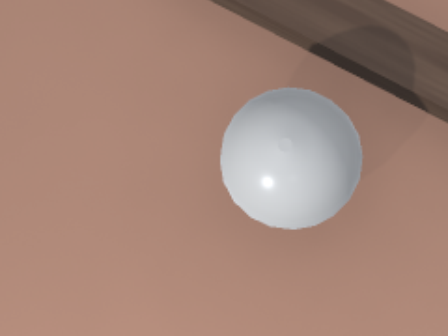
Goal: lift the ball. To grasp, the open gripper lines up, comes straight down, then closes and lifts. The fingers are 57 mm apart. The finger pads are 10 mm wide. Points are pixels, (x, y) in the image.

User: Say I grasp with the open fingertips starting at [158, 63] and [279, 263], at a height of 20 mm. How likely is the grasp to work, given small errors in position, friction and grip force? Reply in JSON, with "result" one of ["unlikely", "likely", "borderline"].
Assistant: {"result": "unlikely"}
